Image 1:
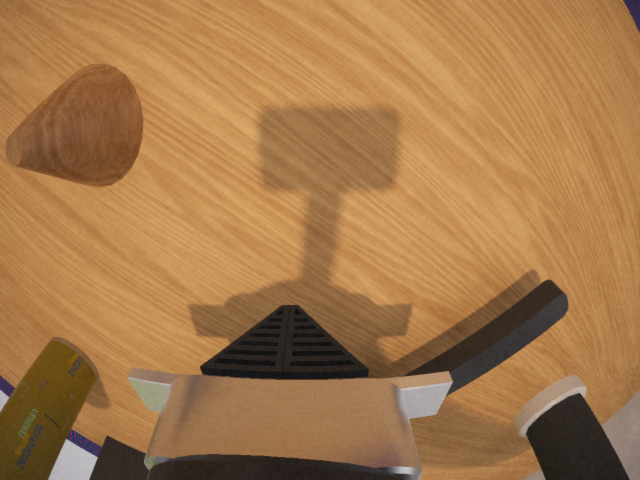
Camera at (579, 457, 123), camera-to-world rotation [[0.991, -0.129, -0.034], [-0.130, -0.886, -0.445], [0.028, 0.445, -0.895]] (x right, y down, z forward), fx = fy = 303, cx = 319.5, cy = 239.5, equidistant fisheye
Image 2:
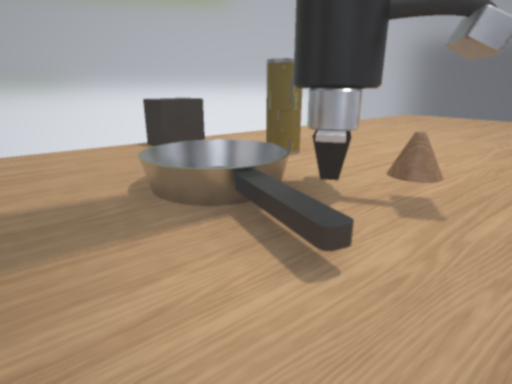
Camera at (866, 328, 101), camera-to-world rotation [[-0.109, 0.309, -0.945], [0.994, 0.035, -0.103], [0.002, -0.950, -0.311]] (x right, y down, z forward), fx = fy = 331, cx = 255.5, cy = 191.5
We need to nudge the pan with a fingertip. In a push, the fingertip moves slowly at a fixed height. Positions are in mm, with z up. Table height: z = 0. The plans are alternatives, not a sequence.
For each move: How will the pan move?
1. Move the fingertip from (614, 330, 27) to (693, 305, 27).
It slides, and turns clockwise by about 20° (seen from above).
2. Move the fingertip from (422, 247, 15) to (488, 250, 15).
It slides along with almost no turn.
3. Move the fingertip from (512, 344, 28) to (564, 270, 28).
It slides, and turns clockwise by about 25° (seen from above).
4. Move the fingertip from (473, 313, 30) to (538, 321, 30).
It slides, and turns clockwise by about 30° (seen from above).
